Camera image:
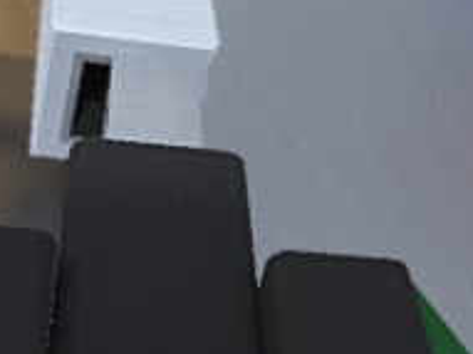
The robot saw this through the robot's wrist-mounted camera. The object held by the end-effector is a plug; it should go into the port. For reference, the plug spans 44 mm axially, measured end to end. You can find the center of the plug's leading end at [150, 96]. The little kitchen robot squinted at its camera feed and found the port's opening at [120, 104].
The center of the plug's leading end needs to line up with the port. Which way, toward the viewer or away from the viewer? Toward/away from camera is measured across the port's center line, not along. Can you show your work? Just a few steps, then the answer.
Leading end at [150, 96], port at [120, 104]
Gap along the axis ≈ 0.3 mm
Pushed straight in, it lands at [150, 93]
Its miss has a component of 9.5 px toward the viewer
Scale that way ≈ 8.94 px/mm
Offset = 9.5 / 8.94 = 1.1 mm
Final answer: away
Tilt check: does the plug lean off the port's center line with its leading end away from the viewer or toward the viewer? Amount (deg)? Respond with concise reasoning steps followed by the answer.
Leading end at [150, 96]
20 mm back along its center line: [149, 280]
If it were straight, that would be at [164, 281]
The difference has a component of 0.7 px toward the viewer
At about 9.52 px/mm, that's 0.7 / 9.52 = 0.1 mm
Its rear end leans asin(0.1 / 20) = 0° that way
Final answer: 0°
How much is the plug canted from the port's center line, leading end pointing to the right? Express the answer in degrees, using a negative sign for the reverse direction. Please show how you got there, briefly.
Leading end at [150, 96]
20 mm back along its center line: [149, 280]
If it were straight, that would be at [164, 281]
The difference has a component of 15.1 px to the left
At about 14.51 px/mm, that's 15.1 / 14.51 = 1.0 mm
Its rear end leans asin(1.0 / 20) = 3° that way, so its leading end points to the right
Final answer: 3
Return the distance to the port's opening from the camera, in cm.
8.4 cm
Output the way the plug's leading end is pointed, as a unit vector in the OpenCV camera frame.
[0.01, -0.60, 0.80]
